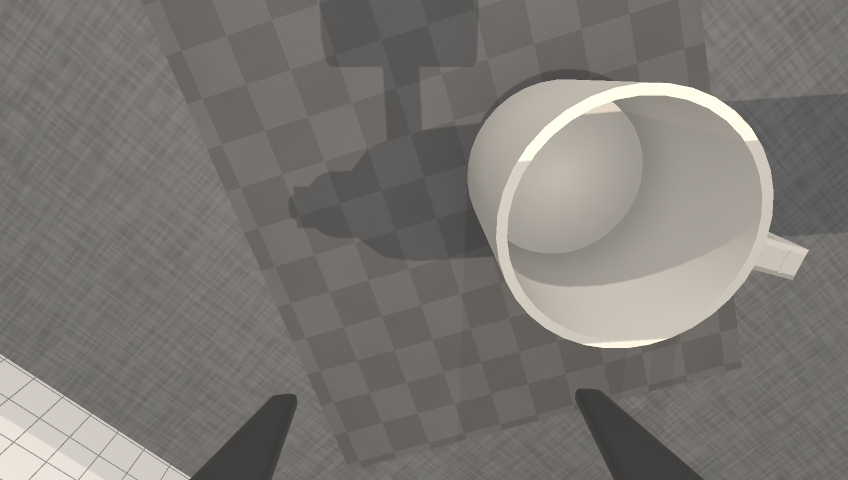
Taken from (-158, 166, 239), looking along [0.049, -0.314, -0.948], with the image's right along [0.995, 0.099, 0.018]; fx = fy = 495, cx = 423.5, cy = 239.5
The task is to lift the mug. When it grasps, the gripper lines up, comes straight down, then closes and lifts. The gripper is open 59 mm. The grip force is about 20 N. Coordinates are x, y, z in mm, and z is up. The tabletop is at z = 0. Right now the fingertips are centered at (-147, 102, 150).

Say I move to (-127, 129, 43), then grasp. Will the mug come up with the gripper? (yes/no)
yes

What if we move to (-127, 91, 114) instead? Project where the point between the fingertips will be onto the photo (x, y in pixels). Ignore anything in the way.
(495, 358)
